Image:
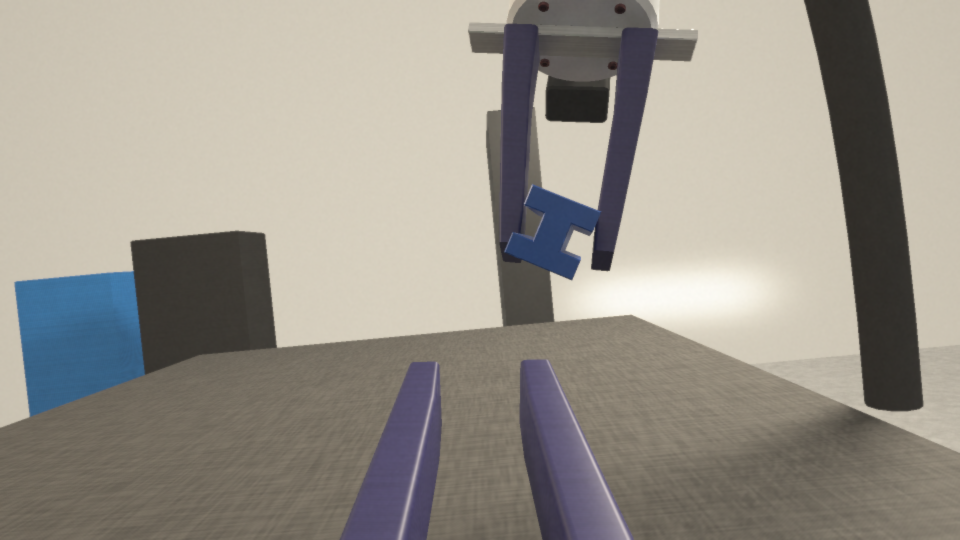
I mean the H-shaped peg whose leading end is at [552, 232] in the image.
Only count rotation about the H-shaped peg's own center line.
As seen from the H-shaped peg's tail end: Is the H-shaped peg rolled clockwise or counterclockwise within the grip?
counterclockwise
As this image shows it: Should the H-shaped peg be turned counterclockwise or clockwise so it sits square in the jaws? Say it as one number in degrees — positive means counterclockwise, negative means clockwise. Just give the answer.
17
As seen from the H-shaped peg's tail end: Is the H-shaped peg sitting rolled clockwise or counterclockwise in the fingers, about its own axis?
counterclockwise
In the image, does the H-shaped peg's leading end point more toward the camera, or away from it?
toward
